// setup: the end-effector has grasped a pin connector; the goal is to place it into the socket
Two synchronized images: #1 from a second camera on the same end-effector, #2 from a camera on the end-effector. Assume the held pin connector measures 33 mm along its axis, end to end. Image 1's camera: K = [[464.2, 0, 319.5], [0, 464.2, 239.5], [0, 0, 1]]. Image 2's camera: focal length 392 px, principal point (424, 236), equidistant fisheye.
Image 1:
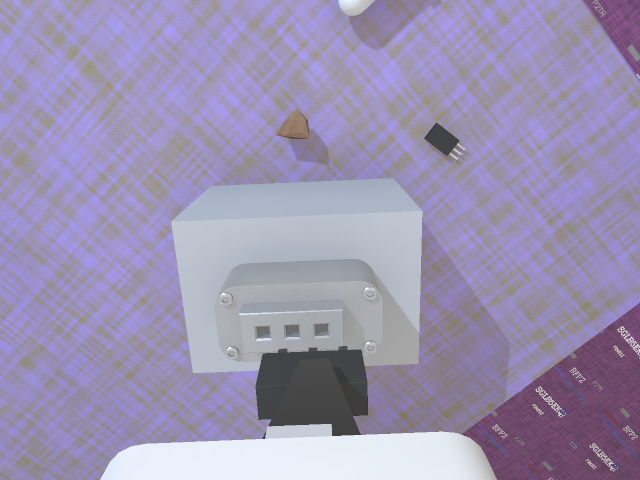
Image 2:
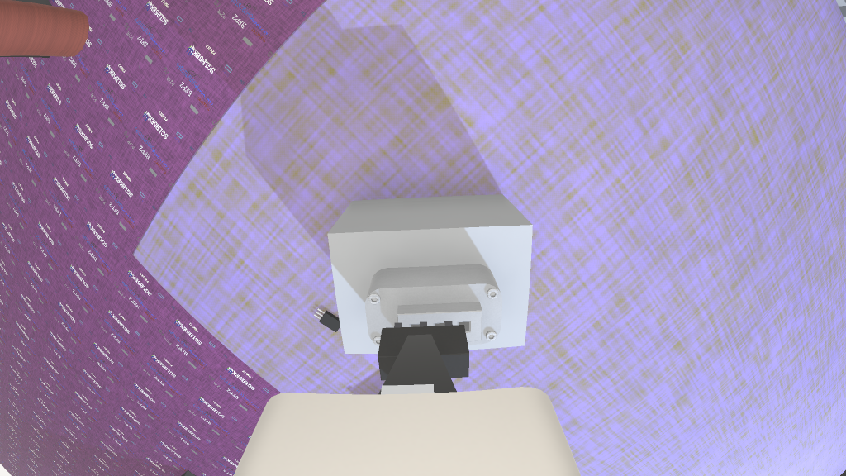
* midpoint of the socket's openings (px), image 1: (292, 332)
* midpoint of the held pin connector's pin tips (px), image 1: (313, 351)
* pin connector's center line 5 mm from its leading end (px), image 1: (312, 357)
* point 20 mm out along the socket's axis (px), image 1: (289, 358)
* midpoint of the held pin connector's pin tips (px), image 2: (423, 324)
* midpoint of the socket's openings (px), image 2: (440, 328)
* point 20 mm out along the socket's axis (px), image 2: (442, 350)
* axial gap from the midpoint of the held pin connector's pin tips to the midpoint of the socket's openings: 0.006 m
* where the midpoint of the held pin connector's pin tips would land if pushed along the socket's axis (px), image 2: (423, 319)
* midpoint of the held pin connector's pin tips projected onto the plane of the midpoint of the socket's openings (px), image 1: (313, 344)
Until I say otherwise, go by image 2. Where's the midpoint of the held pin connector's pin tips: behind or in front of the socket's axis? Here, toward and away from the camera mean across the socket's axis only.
in front
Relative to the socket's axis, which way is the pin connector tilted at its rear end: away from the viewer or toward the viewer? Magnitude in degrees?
away, 2.0 degrees
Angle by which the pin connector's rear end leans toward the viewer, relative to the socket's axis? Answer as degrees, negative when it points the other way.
-2.0
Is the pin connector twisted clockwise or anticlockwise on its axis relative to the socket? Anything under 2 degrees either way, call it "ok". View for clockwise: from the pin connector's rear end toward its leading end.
ok
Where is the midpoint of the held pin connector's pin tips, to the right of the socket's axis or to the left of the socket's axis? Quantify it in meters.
left, 0.008 m
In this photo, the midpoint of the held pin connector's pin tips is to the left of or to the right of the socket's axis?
left
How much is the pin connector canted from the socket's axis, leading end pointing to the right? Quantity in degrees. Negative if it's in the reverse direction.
0.0
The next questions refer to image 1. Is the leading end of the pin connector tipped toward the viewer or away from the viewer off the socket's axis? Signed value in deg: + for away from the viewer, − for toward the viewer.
+2.0
